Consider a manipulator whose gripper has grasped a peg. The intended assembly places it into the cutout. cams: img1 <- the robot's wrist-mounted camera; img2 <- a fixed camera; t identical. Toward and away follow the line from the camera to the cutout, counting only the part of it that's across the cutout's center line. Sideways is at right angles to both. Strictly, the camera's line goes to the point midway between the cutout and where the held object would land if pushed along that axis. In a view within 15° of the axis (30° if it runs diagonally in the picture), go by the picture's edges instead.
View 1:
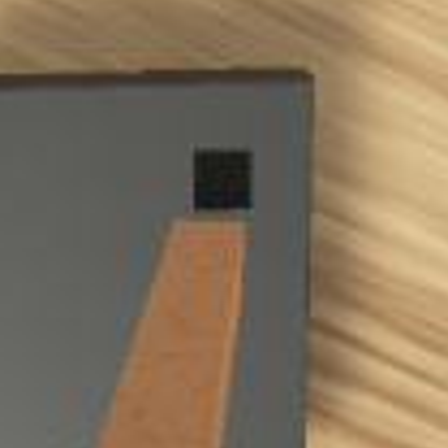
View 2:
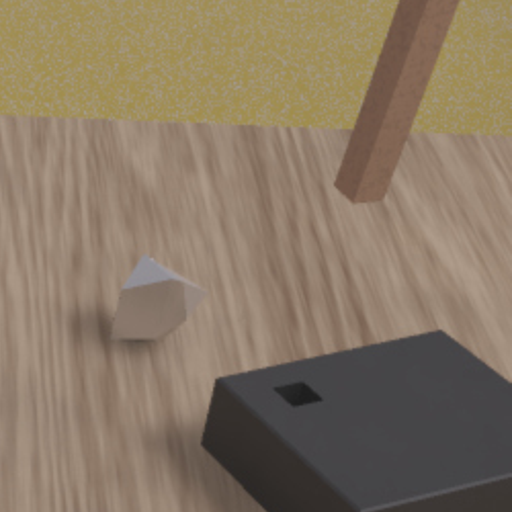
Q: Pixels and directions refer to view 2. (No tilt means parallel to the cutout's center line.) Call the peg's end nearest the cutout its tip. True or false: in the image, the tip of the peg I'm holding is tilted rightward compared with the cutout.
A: False
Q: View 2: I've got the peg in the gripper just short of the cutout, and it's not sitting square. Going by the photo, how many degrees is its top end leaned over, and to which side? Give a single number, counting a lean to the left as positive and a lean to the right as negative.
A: -5°
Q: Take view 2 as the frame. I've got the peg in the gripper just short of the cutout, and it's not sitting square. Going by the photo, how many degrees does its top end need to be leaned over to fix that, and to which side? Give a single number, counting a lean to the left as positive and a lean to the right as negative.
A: 5°
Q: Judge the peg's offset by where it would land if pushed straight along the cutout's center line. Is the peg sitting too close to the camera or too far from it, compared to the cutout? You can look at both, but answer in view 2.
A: Too close
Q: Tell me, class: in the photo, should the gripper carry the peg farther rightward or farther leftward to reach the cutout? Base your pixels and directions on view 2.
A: It should carry it farther leftward.
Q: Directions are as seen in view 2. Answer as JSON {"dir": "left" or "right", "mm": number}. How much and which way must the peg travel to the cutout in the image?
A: {"dir": "left", "mm": 1.1}
